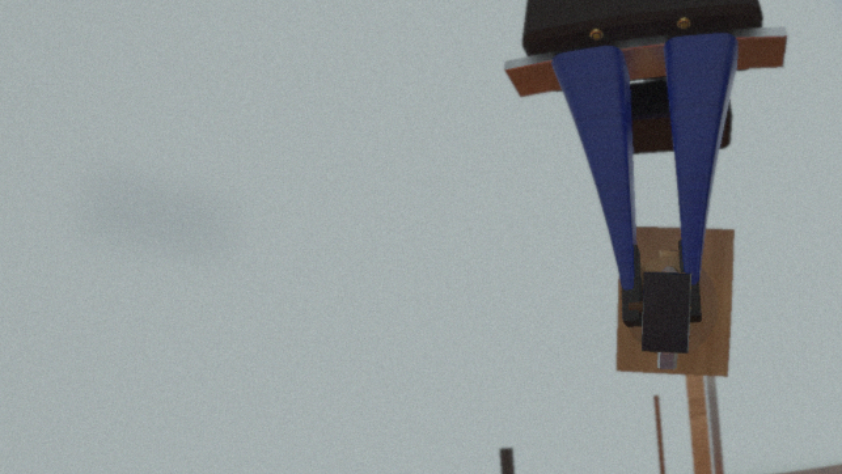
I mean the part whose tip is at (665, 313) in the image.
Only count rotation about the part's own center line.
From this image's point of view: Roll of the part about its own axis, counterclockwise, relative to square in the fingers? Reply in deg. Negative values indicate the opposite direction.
-6
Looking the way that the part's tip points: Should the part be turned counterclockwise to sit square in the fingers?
no
